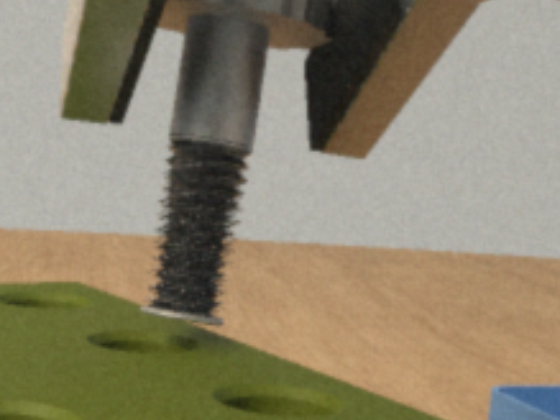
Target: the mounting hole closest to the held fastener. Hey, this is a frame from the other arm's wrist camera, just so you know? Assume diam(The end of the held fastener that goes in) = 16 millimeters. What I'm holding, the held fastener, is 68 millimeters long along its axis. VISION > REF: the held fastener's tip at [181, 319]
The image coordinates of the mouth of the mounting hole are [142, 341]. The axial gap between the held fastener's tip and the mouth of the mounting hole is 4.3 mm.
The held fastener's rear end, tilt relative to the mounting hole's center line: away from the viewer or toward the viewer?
away

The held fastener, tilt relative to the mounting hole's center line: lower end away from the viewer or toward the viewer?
toward

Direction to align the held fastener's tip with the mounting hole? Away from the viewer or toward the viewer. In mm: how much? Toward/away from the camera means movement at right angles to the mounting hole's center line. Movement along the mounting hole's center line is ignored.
Hard to tell from this view: probably between 7.0 mm toward and 3.0 mm away. A closer look or another angle would help.

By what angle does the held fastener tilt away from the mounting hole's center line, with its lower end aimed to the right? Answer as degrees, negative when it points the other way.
-6

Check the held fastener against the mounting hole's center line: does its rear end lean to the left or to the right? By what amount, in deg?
6° right

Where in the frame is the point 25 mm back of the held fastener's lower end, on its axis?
[204, 183]

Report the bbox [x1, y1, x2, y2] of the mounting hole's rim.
[95, 332, 190, 351]

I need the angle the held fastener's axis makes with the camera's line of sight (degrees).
88

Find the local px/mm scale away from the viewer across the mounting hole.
1.1

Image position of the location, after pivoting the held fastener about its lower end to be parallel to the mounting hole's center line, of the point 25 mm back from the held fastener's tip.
[190, 181]

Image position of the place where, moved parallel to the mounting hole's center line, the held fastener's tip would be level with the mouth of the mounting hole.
[180, 342]
